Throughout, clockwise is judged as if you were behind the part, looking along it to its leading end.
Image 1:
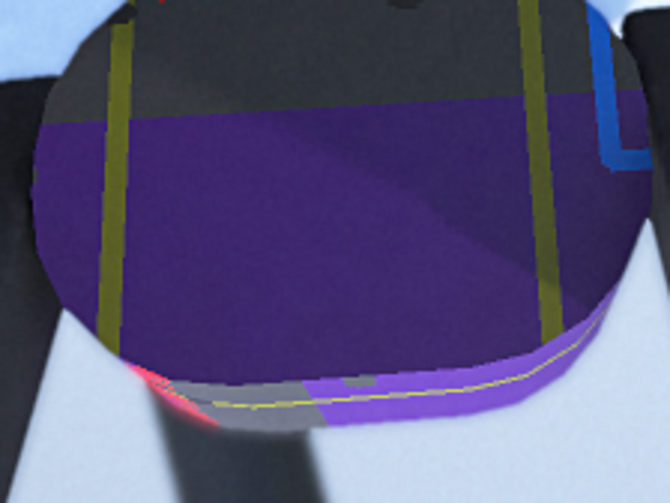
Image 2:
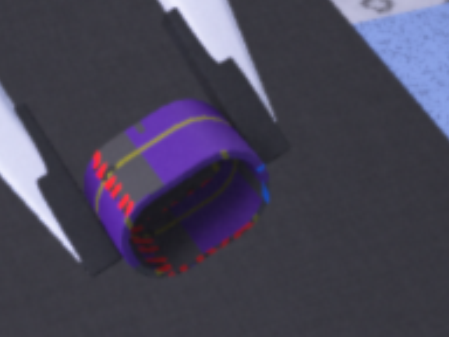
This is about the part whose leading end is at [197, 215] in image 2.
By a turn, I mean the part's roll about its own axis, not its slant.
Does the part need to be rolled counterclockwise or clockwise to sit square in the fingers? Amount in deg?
2 deg counterclockwise
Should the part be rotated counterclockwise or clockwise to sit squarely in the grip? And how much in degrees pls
2 deg counterclockwise
